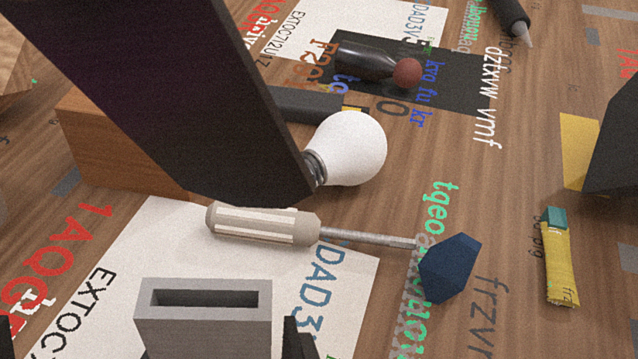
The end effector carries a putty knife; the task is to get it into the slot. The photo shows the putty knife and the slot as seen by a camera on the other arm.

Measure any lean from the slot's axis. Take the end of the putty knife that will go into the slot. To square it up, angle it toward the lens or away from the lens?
Toward the lens

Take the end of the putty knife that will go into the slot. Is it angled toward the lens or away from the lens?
Away from the lens

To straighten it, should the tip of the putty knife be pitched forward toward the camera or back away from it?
The tip should be pitched forward toward the camera.

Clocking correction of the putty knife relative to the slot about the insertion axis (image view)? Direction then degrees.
CCW 13 deg

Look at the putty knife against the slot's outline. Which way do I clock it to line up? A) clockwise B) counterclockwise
B

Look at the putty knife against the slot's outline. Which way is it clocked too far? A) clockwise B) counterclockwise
A

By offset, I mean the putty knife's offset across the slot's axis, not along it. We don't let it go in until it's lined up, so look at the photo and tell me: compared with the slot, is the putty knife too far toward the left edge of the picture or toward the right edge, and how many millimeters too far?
Toward the right edge, 14.6 mm

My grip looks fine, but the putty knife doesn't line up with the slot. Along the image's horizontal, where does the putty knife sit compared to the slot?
To the right of it.

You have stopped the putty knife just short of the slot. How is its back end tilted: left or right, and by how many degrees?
Left, 21°

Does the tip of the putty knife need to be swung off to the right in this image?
No.

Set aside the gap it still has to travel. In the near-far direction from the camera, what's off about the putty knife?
It's too near the camera.

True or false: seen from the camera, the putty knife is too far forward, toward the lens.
True

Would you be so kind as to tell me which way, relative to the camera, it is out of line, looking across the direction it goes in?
Toward the camera
